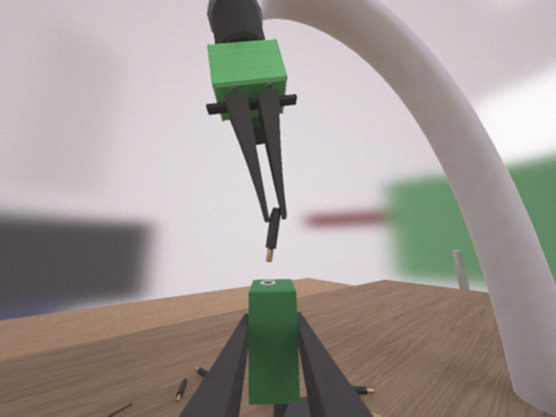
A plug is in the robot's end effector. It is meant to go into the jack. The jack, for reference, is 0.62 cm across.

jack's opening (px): (268, 282)
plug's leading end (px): (268, 262)
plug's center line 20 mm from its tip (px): (272, 237)
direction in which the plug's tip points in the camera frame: [-0.14, 0.98, -0.14]
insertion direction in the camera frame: [0.02, 0.99, -0.12]
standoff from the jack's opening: 9.7 mm
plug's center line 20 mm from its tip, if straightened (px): (268, 236)
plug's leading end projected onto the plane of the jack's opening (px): (268, 274)
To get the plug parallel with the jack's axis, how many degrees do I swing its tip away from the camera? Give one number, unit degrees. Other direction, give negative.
1
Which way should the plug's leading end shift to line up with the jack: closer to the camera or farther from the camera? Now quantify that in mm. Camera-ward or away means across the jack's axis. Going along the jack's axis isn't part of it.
Can't tell exactly from this view: somewhere between 31.0 mm closer and 20.0 mm closer. I'd look again from closer, or from another side.
